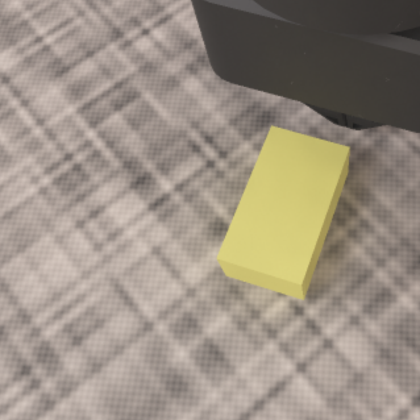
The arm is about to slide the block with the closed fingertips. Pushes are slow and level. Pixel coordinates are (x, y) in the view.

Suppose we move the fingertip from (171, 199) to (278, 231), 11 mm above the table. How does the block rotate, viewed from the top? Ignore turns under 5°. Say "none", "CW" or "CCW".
CCW
